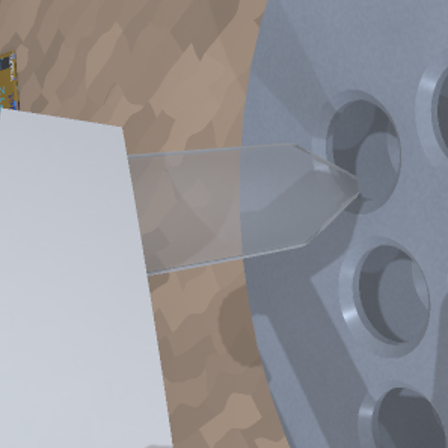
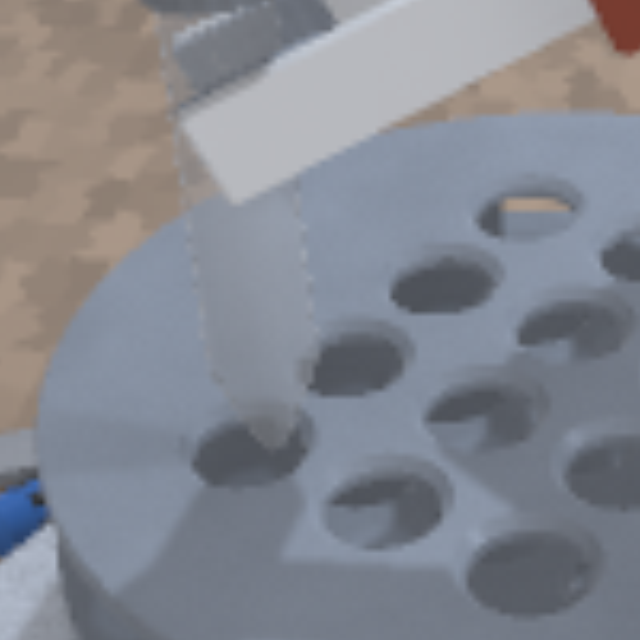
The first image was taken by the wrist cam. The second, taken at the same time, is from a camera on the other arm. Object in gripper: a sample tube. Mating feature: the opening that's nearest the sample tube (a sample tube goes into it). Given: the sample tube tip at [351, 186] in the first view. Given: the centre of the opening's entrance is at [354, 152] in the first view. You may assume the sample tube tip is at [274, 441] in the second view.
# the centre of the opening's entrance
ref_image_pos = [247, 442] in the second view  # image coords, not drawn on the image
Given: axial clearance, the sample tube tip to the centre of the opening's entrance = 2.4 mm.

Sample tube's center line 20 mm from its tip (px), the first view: [262, 199]
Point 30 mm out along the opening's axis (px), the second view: [223, 273]
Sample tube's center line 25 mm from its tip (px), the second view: [254, 295]
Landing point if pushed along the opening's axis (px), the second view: [275, 454]
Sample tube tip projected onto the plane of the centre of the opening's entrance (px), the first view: [360, 184]

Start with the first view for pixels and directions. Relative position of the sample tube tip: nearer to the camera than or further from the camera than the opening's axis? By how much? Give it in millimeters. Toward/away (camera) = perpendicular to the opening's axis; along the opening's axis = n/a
0.3 mm nearer

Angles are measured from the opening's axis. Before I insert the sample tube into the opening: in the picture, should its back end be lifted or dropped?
Dropped

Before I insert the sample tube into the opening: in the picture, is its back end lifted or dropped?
Lifted

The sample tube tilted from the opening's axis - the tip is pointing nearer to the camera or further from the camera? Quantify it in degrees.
2 deg further

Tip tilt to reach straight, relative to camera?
2° toward the camera.
